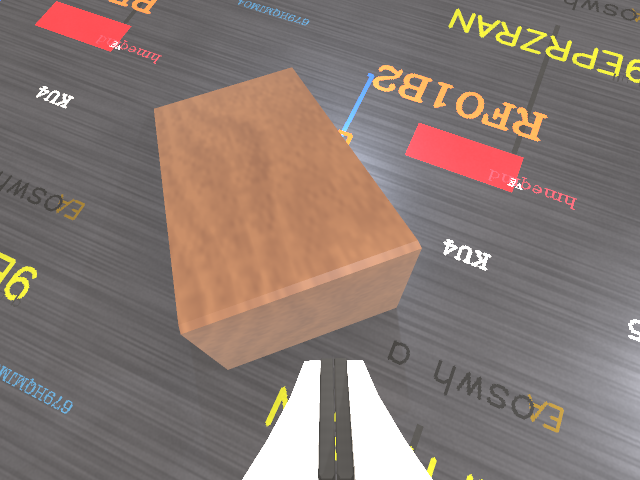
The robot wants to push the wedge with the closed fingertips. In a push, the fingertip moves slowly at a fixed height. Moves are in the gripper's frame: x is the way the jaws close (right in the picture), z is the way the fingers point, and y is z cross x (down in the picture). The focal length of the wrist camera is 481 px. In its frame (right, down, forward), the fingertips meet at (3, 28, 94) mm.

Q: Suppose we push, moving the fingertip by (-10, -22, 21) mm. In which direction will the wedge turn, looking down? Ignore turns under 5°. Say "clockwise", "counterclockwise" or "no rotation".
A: no rotation

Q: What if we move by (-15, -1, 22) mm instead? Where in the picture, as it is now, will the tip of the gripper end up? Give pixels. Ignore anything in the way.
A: (269, 319)

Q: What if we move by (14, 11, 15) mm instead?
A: (392, 378)

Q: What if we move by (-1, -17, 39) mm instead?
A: (325, 234)
